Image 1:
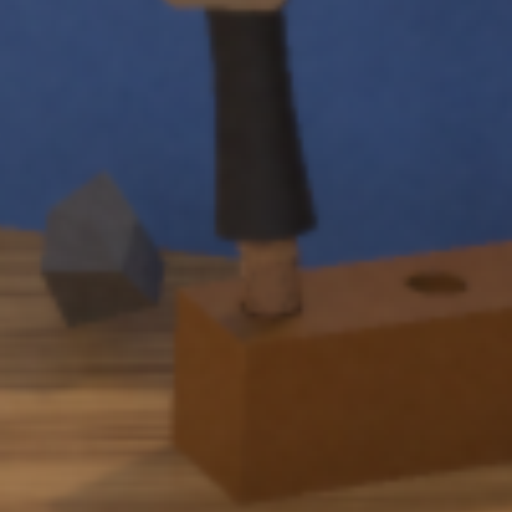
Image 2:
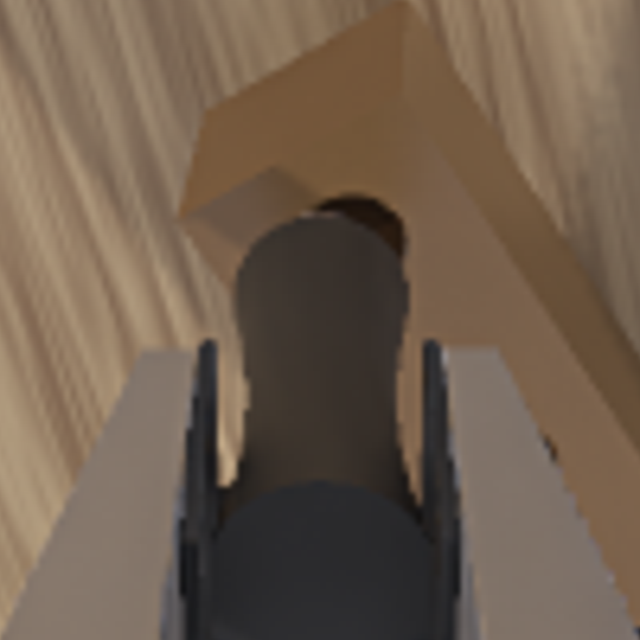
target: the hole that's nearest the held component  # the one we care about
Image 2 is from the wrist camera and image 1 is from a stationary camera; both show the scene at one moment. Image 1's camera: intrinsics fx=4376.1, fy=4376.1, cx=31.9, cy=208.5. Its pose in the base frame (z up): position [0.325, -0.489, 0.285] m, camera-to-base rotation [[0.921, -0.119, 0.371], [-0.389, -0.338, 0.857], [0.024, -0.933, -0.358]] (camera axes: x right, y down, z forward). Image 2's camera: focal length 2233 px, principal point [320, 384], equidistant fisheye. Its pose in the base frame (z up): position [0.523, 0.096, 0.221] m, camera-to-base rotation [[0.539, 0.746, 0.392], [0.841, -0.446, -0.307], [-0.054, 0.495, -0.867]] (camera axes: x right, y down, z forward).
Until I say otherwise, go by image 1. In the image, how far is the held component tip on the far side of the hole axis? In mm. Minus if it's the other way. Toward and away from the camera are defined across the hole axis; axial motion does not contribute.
-3

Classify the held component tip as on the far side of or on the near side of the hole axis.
near side

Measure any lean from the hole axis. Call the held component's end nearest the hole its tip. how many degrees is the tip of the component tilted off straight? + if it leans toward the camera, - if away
+4°
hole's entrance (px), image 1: [271, 305]
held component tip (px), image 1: [274, 305]
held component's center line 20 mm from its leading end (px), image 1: [261, 174]
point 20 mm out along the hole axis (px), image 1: [277, 178]
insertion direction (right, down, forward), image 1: [-0.02, 0.93, 0.36]
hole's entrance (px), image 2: [353, 243]
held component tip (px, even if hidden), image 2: [320, 255]
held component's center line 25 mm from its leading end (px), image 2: [321, 355]
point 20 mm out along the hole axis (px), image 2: [343, 351]
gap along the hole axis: 1 mm
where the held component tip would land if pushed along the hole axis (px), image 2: [321, 249]
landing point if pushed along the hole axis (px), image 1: [273, 313]
